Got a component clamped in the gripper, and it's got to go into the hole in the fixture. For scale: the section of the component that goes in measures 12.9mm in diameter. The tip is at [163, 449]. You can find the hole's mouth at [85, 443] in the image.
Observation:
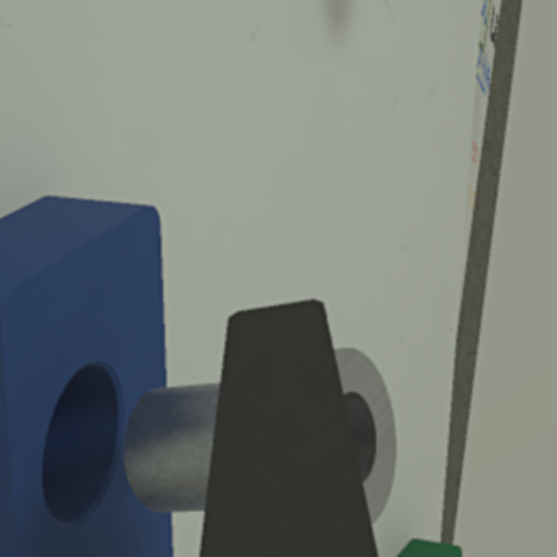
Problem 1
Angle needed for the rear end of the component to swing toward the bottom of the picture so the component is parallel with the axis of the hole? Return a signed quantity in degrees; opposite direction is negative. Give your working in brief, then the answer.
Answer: Tip at [163, 449]
20 mm back along its center line: [324, 439]
If it were straight, that would be at [341, 477]
The difference has a component of 34.2 px toward the top of the picture
At about 10.27 px/mm, that's 34.2 / 10.27 = 3.3 mm
Its rear end leans asin(3.3 / 20) = 9° that way, so its tip points toward the bottom of the picture
Answer: 9
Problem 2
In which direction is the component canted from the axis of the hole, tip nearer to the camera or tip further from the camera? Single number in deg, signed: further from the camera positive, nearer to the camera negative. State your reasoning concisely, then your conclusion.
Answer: If it were straight, the component would be seen about 66° from end-on
It's seen about 52° from end-on
Its rear end leans 66 - 52 = 14° nearer to the camera, so its tip points further from the camera
Answer: 14
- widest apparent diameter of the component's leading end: 124 px
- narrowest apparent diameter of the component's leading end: 75 px
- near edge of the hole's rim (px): [48, 437]
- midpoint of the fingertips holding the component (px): [293, 377]
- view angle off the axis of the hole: 63°
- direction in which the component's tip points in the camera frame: [-0.87, 0.16, 0.47]
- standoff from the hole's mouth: 8.7 mm
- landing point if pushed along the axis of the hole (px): [89, 437]
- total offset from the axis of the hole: 0.9 mm
